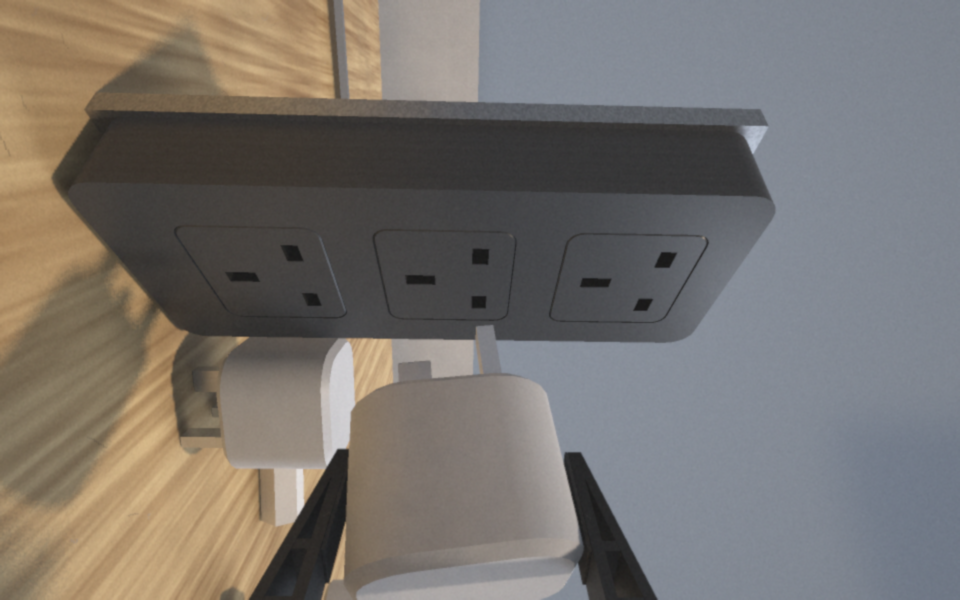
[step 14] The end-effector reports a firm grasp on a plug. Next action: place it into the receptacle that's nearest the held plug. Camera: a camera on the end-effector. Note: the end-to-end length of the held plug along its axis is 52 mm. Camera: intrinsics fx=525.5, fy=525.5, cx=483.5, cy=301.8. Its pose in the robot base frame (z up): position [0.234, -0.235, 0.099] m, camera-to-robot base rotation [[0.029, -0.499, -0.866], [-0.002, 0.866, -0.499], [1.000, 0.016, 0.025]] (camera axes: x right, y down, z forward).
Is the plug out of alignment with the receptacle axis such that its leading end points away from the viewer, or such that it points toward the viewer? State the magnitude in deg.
7.8° away

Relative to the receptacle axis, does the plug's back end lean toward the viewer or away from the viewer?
toward

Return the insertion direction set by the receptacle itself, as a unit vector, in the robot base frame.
[-0.07, -1.00, 0.00]

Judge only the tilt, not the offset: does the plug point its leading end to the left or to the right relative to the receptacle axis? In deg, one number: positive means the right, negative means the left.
-6.8

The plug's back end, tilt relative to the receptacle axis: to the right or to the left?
right

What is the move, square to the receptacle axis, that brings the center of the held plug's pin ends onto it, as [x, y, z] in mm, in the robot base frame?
[-4.0, 0.3, -0.8]

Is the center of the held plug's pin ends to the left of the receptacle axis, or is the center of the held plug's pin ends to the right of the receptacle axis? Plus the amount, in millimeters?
1 mm right

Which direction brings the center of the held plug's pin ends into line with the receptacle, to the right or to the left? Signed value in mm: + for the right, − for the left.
-1

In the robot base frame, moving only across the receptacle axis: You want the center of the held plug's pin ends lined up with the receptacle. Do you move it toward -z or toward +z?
-z

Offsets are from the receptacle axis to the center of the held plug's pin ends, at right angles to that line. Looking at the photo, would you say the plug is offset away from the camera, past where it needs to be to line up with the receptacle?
No

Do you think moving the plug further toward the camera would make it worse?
Yes

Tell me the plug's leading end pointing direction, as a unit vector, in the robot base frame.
[-0.20, -0.97, -0.13]

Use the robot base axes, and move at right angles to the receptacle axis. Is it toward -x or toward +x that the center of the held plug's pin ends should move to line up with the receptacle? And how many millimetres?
4 mm -x

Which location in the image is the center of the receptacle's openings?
[446, 280]

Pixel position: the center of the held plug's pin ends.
[444, 362]

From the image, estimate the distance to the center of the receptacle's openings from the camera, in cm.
15.2 cm

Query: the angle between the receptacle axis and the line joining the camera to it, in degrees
53.6

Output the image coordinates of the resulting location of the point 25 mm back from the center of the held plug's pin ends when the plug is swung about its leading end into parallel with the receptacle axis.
[440, 461]

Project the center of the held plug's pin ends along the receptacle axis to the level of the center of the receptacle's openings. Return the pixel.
[448, 271]

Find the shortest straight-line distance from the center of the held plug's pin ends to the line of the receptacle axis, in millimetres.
4
